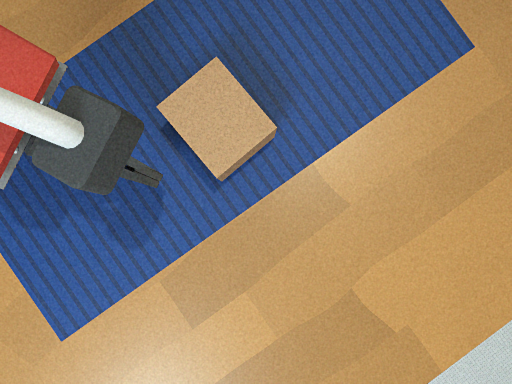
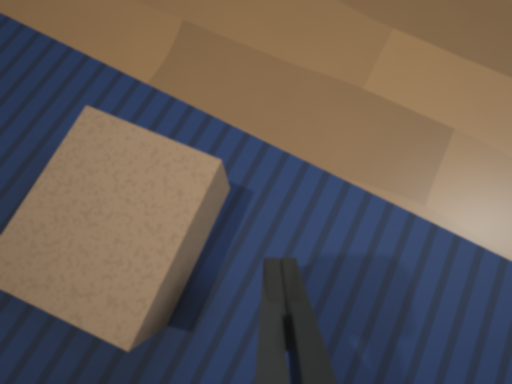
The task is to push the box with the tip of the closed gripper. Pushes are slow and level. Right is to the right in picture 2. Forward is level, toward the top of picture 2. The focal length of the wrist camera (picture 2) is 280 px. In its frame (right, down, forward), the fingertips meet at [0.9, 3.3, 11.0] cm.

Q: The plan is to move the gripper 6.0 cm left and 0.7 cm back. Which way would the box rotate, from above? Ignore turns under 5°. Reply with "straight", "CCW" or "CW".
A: CW

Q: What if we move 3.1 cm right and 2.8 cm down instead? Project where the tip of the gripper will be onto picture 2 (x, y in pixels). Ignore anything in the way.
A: [336, 273]

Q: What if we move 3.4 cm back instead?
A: [280, 373]

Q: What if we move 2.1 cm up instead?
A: [284, 277]

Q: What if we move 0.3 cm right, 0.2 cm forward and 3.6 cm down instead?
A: [279, 268]

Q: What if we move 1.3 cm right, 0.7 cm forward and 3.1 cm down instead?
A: [298, 258]

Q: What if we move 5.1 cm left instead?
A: [147, 275]
